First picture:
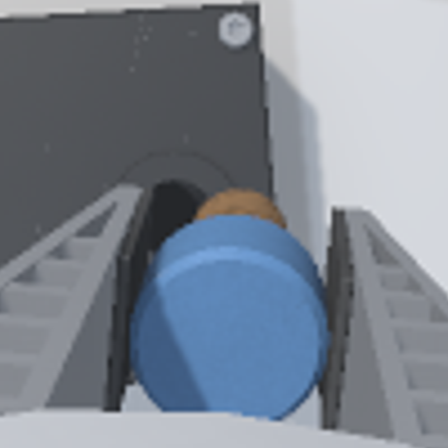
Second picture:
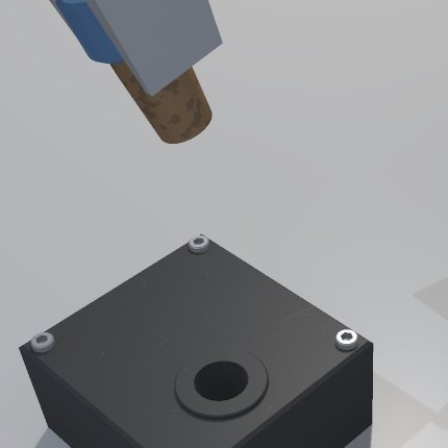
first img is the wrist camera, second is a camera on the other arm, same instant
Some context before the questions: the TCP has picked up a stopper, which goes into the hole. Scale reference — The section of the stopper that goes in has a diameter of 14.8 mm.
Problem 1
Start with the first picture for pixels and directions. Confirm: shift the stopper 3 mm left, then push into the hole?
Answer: Not yet. Tilt the stopper's back end 8° right and 16° up in the image, pivoting on its tip. Then make that move, and slide it straight in.
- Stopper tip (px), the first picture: (239, 236)
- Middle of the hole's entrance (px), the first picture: (175, 219)
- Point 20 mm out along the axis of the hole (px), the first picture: (182, 222)
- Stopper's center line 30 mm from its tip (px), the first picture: (231, 322)
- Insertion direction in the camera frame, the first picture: [-0.18, 0.08, 0.98]
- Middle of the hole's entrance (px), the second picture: (221, 380)
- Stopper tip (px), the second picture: (185, 124)
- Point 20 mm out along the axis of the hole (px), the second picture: (213, 329)
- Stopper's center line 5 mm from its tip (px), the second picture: (175, 105)
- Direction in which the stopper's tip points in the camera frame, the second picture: [0.34, 0.60, 0.73]
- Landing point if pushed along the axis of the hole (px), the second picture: (226, 385)
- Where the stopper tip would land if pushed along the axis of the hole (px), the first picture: (188, 221)
